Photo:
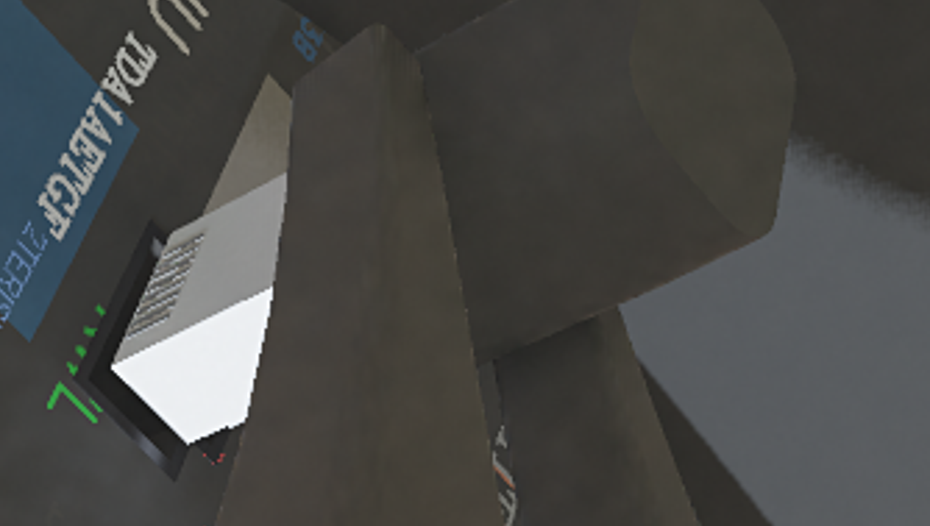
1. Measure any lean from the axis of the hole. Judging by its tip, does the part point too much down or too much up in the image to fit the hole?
down
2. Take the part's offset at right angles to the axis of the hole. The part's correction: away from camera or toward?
Away from the camera.
